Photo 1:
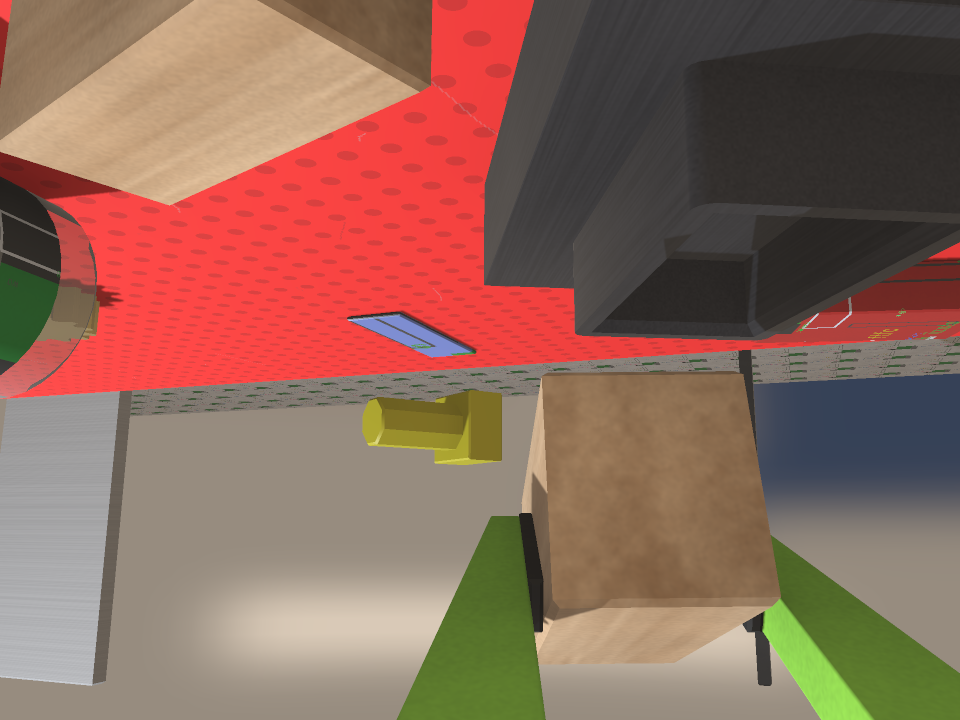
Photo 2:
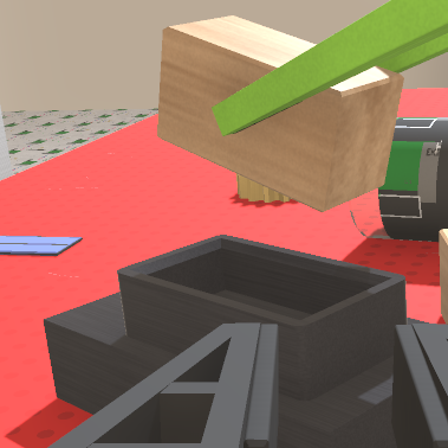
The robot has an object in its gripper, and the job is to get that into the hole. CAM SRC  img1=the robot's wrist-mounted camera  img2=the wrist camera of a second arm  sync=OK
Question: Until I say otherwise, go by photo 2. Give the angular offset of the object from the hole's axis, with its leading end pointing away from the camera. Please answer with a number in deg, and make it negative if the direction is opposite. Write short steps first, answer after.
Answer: If it were straight, the object would be seen about 78° from end-on
It's seen about 67° from end-on
Its rear end leans 78 - 67 = 11° closer to the camera, so its leading end points farther from the camera
Answer: +11

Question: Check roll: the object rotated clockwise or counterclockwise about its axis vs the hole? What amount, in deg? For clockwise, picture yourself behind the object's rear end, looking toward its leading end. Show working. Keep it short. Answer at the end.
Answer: Across its leading end, its midline runs from [193, 129] to [351, 199]
Matched to the hole, that would run from [200, 128] to [344, 202]
So it's rolled about 6° counterclockwise
Answer: counterclockwise, 6 degrees

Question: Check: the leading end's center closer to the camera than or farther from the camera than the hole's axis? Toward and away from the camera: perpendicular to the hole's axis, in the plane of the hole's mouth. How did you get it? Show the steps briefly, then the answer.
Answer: Photo 2: leading end at [268, 162], hole at [255, 273]
Photo 1: leading end at [611, 445], hole at [738, 290]
Let g be the gap along the axis, d the offset away from photo 2's camera, and s the offset to the right in photo 2
s ≈ 5.5 mm
In photo 2 it looks 27.4 mm out along the axis: 0.95 g + 0.32 d = 27.4
In photo 1 it looks -20.1 mm across the axis (right is positive): -0.92 d - 0.4 s = -20.1
Solving: g = 22.3 mm, d = 19.5 mm
Answer: farther

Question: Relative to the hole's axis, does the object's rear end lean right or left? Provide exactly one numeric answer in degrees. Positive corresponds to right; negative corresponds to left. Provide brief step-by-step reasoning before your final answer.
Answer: Leading end at [268, 162]
20 mm back along its center line: [277, 86]
If it were straight, that would be at [261, 82]
The difference has a component of 15.3 px right
At about 4.12 px/mm, that's 15.3 / 4.12 = 3.7 mm
Its rear end leans asin(3.7 / 20) = 11° that way, so its leading end points left
Answer: +11
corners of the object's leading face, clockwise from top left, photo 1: [547, 372], [733, 371], [655, 495], [526, 496]
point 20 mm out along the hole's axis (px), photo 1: [746, 423]
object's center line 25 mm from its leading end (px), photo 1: [625, 612]
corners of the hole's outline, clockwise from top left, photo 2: [140, 269], [220, 241], [380, 278], [300, 315]
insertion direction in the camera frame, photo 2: [0.07, 0.94, 0.35]
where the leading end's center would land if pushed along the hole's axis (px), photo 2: [275, 247]
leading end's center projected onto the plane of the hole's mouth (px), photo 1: [607, 304]

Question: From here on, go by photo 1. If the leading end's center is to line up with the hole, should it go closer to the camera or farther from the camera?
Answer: closer

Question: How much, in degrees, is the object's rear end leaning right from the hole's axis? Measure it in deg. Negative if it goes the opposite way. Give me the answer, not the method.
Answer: +4

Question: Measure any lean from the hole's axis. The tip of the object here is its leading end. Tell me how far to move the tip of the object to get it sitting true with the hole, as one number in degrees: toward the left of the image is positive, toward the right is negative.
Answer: -4°
